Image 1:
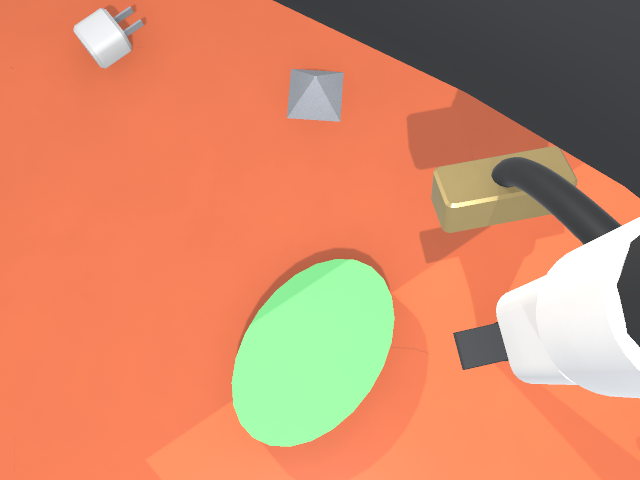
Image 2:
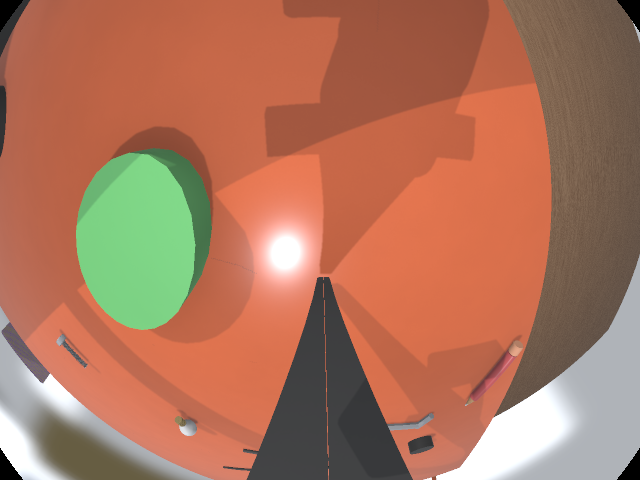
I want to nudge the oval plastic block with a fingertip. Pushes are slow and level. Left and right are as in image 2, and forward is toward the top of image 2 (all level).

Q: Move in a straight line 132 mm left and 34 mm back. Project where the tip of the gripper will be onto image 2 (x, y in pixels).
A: (139, 311)

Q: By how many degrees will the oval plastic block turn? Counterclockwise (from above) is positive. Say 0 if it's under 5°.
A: -12

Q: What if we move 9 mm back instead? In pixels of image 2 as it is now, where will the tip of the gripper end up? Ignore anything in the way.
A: (323, 294)

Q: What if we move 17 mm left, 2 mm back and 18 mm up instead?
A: (286, 306)

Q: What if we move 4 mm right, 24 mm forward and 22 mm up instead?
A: (336, 259)

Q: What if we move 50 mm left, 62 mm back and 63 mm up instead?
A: (226, 438)

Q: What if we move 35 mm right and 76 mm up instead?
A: (447, 417)
